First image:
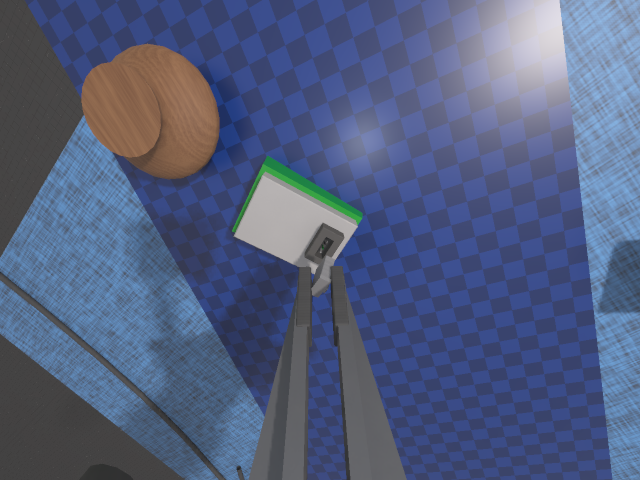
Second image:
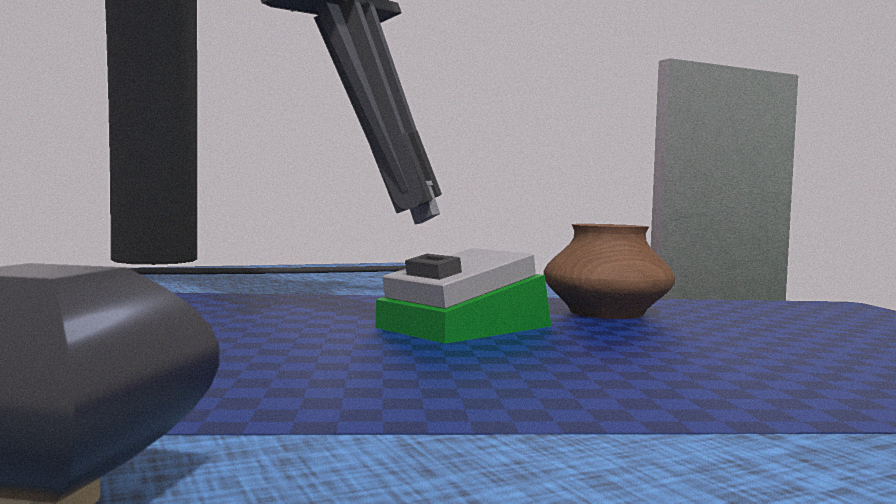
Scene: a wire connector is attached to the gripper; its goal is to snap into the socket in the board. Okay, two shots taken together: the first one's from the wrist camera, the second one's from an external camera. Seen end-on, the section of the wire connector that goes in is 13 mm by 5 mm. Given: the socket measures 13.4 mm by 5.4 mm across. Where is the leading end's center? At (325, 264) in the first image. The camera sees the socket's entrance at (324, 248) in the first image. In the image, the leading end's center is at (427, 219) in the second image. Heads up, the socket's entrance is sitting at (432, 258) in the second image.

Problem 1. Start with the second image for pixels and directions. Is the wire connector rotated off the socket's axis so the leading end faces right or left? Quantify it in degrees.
12° right
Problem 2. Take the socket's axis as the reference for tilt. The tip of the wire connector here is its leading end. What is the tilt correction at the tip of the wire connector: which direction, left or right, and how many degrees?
Left, 12°
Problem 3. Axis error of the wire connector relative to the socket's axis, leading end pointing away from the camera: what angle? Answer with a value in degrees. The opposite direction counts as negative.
-18
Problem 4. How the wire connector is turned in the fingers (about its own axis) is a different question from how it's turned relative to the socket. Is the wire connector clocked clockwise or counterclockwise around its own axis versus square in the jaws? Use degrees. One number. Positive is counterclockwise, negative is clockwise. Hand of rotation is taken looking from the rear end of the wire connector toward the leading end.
-25
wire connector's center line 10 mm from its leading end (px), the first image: (321, 279)
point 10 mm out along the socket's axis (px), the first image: (324, 256)
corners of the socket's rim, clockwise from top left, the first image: (325, 236), (334, 241), (322, 259), (314, 255)
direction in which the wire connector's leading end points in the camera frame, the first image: [0.21, -0.66, 0.72]
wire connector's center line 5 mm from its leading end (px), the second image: (423, 208)
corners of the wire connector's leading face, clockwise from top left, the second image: (414, 224), (433, 215), (440, 213), (422, 223)
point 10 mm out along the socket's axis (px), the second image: (429, 236)
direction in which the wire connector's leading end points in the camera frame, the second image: [0.32, 0.94, -0.11]
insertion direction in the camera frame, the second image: [0.11, 0.97, 0.20]
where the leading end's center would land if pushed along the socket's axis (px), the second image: (432, 258)
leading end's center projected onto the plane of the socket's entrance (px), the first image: (324, 248)
